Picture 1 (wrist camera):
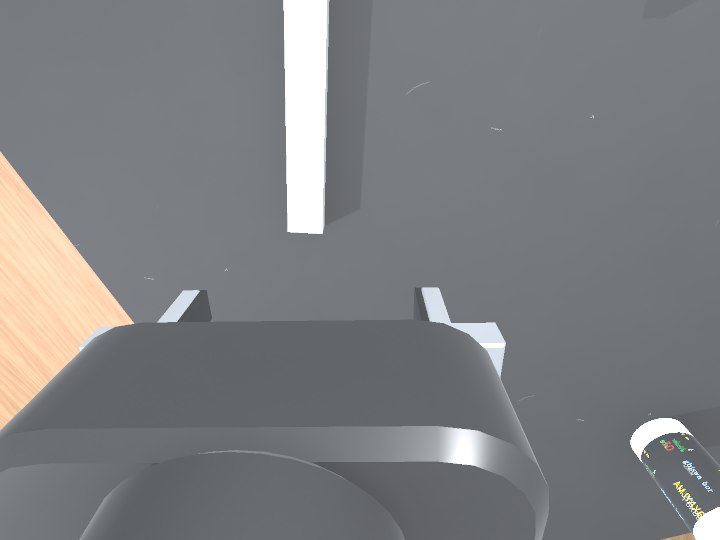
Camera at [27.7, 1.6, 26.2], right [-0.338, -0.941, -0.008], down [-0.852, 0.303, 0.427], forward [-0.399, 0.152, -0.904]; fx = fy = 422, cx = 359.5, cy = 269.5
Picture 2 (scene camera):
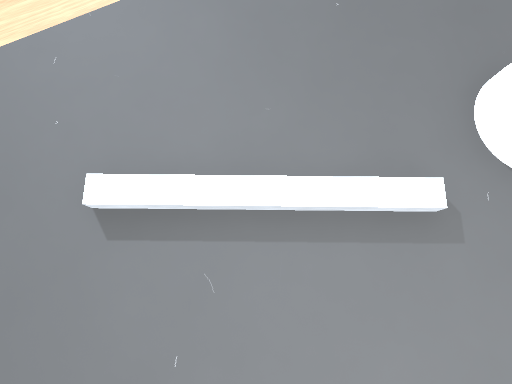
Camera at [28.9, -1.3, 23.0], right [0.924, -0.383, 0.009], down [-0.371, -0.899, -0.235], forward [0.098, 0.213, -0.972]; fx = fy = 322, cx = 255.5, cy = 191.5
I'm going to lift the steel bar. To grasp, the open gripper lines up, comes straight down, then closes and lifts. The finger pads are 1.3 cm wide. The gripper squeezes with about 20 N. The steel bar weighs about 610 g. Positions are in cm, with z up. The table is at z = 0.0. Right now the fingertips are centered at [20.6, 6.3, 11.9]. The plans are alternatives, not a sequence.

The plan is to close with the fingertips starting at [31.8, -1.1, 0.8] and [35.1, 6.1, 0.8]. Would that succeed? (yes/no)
yes

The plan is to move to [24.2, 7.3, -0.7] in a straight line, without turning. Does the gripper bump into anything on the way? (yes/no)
yes

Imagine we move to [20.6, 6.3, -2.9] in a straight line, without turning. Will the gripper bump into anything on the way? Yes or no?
Yes
